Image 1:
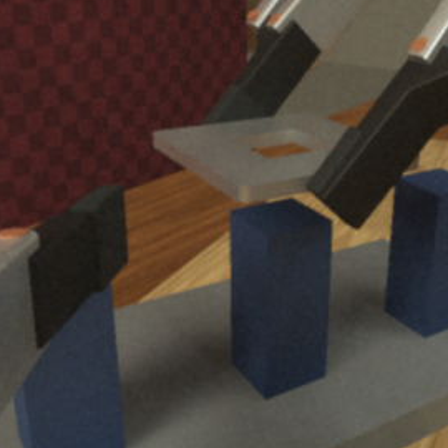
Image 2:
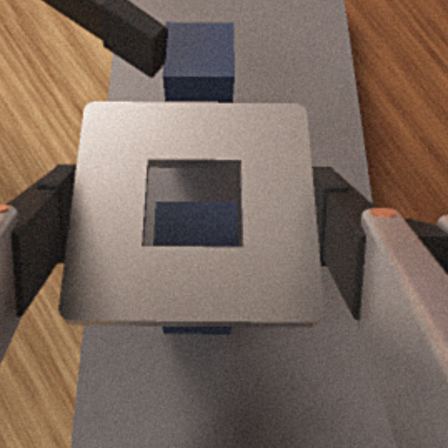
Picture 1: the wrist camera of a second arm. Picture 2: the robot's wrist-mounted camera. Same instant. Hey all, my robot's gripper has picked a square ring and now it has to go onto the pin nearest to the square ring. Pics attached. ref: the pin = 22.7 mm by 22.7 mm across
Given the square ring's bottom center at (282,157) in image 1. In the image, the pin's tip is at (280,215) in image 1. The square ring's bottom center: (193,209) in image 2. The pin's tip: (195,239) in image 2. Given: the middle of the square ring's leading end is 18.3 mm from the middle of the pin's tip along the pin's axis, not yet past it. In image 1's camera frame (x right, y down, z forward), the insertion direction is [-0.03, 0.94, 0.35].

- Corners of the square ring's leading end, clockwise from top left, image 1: (150,145), (309,124), (422,169), (241,205)
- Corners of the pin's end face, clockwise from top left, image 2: (155,201), (237,201), (238,279), (151,278)
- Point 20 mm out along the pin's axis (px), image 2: (194,206)
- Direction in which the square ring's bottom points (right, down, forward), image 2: [-0.01, 0.49, 0.87]
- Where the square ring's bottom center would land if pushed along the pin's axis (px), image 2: (194,239)
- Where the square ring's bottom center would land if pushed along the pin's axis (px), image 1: (281,215)
